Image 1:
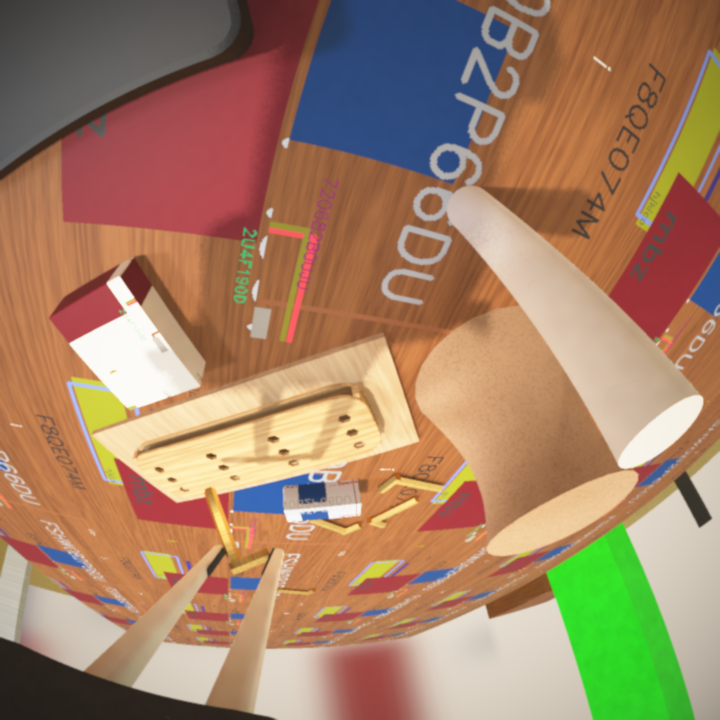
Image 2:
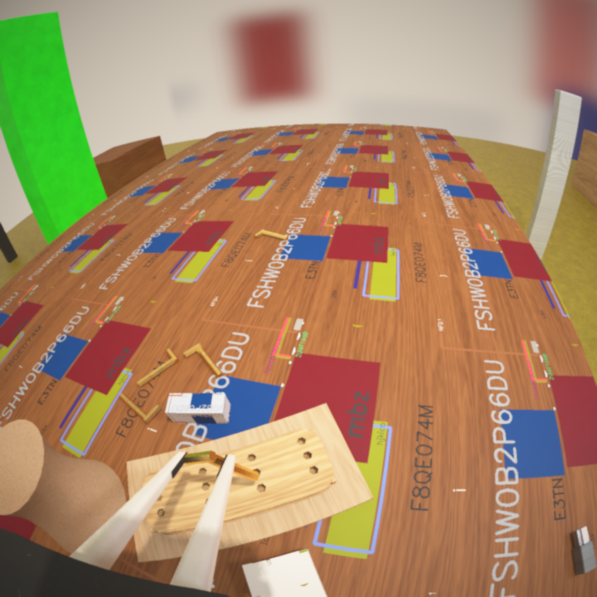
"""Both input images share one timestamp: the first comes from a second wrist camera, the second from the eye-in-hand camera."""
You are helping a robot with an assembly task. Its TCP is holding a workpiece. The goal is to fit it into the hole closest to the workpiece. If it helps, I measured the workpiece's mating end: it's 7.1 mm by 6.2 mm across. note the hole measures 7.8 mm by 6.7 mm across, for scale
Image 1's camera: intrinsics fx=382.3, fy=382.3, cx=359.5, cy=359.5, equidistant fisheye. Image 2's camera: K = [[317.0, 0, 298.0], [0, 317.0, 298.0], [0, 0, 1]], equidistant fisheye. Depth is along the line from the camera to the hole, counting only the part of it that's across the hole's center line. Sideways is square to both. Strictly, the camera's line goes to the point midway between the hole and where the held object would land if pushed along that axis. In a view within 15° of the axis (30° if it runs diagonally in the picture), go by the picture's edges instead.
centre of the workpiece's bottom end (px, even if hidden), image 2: x=255, y=476
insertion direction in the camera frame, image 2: [0.09, 0.75, 0.66]
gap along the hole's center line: 0.021 m
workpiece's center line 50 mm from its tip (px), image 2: x=208, y=457
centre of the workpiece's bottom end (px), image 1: x=209, y=490
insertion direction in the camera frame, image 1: [-0.14, -0.67, 0.73]
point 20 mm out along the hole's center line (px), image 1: x=208, y=485
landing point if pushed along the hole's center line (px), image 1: x=212, y=459
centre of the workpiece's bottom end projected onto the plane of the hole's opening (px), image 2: x=261, y=484
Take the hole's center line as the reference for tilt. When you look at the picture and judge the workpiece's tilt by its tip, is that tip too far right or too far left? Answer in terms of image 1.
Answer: The tip is too far left.
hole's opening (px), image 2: x=261, y=487
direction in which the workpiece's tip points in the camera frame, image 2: [0.45, 0.63, 0.63]
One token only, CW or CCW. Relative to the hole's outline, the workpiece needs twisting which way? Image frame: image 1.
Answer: CCW
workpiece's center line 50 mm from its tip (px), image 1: x=237, y=565
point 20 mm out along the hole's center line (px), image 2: x=255, y=481
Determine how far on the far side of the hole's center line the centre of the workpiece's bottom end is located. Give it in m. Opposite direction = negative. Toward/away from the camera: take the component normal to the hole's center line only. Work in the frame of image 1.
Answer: +0.003
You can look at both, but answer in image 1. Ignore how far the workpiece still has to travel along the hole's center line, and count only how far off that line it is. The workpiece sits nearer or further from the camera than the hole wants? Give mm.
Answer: Further, 3 mm.
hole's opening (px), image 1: x=211, y=456
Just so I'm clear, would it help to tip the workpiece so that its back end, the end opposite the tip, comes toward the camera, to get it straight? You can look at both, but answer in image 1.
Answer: No
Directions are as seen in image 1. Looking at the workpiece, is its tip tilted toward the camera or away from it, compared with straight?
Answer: away
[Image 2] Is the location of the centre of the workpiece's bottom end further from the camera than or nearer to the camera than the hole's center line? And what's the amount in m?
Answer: further, 0.002 m
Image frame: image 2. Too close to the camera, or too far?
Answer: Too far.
